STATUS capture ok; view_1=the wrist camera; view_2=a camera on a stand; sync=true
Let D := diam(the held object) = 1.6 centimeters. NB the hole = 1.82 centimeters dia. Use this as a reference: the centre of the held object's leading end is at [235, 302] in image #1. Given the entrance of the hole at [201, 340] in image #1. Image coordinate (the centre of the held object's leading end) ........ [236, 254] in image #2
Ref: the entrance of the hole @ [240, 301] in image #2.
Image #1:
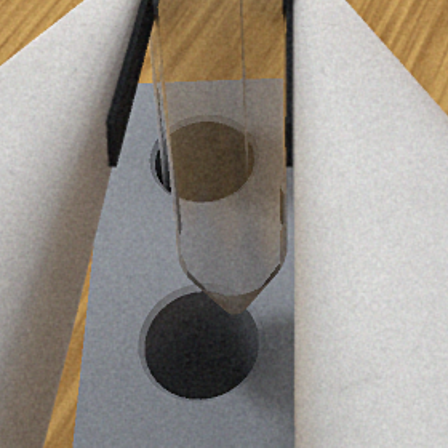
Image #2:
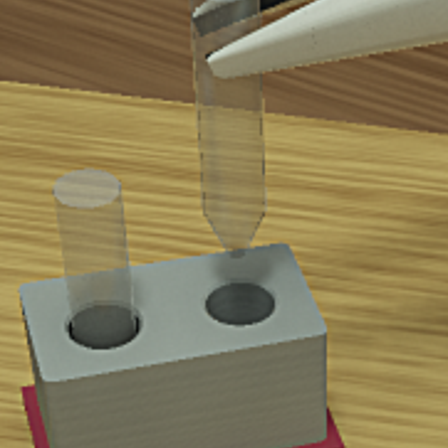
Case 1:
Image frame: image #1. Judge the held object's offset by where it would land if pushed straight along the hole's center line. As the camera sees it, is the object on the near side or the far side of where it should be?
the near side
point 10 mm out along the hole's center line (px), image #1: [198, 303]
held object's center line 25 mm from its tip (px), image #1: [230, 199]
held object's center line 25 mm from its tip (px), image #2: [232, 173]
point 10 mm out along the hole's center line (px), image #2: [238, 271]
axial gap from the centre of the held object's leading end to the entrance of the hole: 11.3 mm
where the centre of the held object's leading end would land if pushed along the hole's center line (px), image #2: [237, 288]
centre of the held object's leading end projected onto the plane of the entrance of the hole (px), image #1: [237, 343]

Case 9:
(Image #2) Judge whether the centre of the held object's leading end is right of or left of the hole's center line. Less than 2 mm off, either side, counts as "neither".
neither
